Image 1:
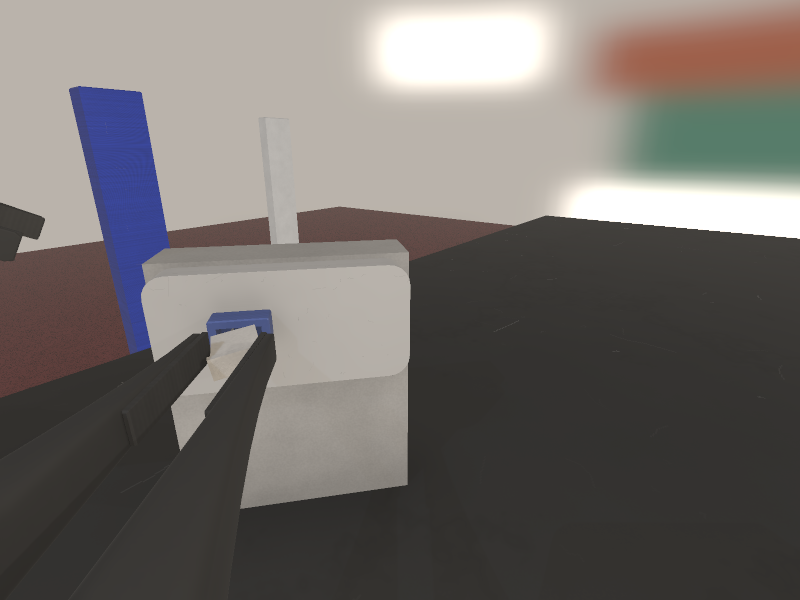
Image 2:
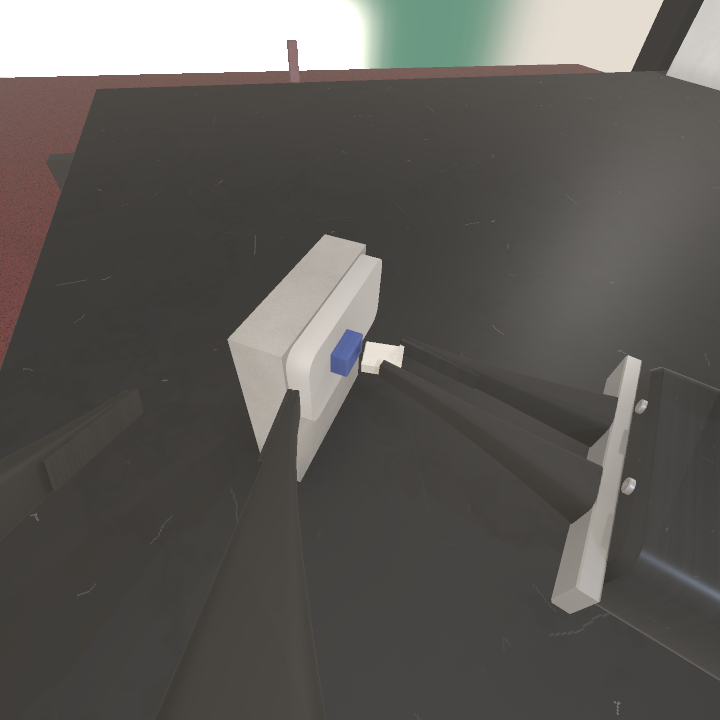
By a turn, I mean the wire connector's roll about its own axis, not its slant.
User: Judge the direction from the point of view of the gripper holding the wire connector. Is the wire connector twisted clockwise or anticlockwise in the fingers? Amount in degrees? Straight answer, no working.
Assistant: 8.9° anticlockwise
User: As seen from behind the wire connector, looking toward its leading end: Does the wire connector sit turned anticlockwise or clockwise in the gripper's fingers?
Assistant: anticlockwise
